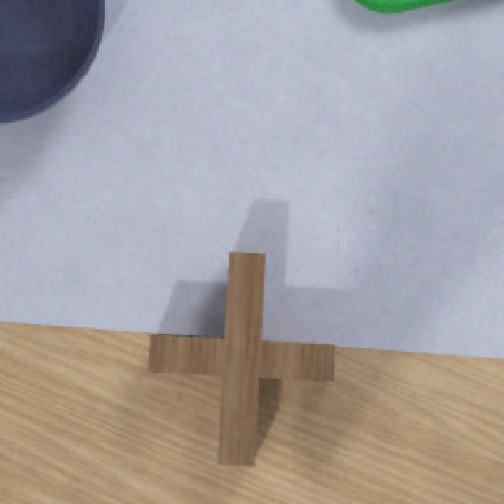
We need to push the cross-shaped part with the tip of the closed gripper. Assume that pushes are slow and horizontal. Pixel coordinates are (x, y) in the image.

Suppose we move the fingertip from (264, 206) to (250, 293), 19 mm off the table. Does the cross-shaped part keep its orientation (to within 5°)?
Yes

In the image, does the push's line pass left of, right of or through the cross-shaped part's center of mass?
Through it

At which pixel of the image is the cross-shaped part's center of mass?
(242, 357)
